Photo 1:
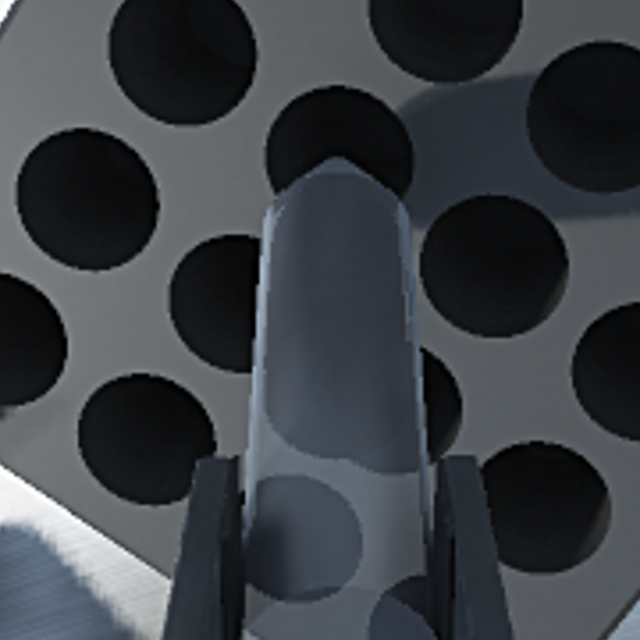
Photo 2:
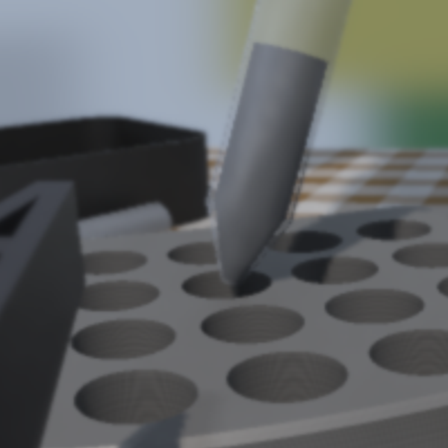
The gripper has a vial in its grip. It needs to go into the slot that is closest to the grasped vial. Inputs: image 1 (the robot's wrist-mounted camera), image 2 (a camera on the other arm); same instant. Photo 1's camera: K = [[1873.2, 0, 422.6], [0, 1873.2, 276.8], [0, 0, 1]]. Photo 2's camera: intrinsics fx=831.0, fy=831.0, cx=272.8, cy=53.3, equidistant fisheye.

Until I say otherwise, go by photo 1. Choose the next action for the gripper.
Tilt the vial's back end 9° to the left and 14° toward the top of the picture, pivoting on its leading end. Move the vial 0.15 cm toward the top of the picture. Then guide it straight in.
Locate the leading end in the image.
[336, 172]
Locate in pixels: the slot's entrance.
[339, 160]
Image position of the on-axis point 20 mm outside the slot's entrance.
[311, 199]
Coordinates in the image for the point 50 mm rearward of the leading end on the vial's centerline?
[337, 394]
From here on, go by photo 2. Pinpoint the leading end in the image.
[231, 281]
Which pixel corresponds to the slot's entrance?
[226, 283]
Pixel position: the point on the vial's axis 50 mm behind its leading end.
[289, 59]
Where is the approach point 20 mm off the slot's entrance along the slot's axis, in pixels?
[221, 195]
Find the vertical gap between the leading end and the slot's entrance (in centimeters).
0.08 cm
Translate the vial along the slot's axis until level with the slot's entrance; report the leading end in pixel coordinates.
[231, 285]
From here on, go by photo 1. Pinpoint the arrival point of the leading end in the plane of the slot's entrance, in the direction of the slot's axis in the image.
[338, 171]
